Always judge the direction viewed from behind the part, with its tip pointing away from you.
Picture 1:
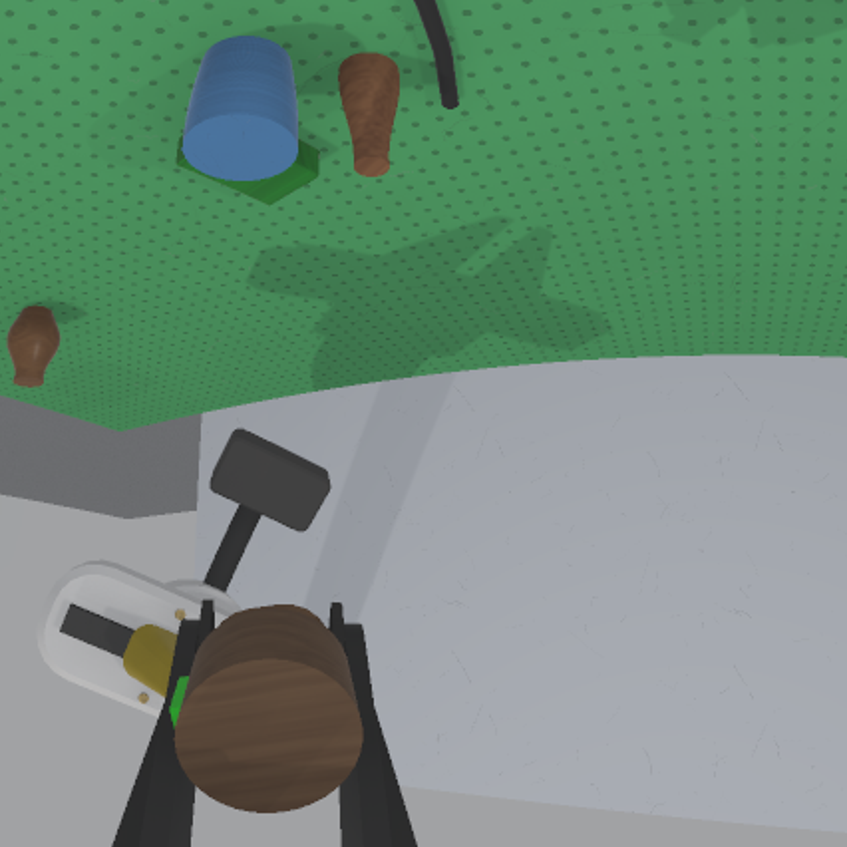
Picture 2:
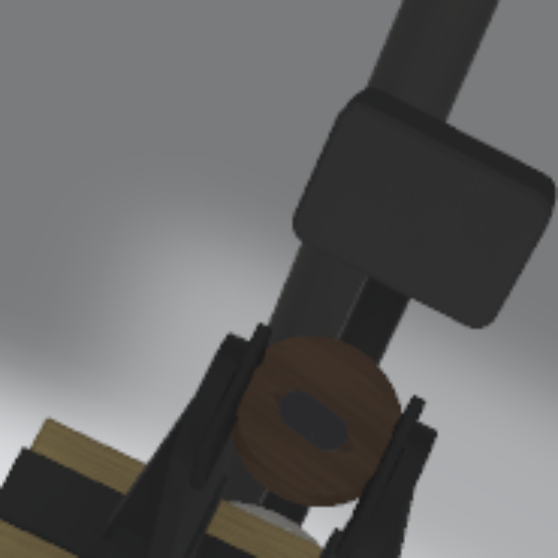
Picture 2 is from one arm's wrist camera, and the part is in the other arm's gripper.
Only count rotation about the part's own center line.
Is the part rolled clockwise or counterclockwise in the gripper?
counterclockwise

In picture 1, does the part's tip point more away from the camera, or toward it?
away
